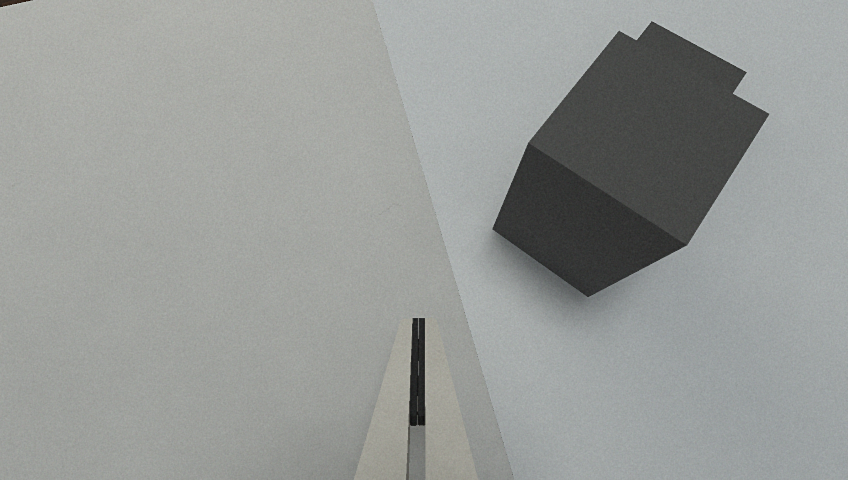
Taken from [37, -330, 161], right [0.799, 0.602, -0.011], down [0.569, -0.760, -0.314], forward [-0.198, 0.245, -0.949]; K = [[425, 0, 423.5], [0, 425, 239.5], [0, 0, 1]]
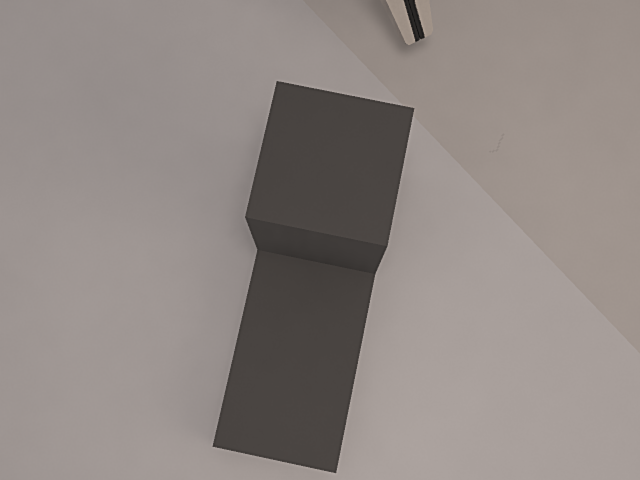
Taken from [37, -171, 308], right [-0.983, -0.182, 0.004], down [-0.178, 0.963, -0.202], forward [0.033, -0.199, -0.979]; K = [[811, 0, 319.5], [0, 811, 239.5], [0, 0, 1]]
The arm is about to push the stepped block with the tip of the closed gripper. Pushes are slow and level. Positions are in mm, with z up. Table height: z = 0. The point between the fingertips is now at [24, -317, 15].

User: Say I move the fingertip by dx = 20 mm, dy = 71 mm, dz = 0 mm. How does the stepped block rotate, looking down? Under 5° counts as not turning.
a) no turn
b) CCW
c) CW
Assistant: a

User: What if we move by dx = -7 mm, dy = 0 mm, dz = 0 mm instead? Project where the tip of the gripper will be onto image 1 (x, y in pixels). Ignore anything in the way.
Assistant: [403, 310]

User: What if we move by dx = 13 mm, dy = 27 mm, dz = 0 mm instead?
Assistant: [494, 282]

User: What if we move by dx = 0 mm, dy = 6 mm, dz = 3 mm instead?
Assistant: [429, 307]

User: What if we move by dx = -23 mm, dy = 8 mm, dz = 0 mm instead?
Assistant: [381, 265]
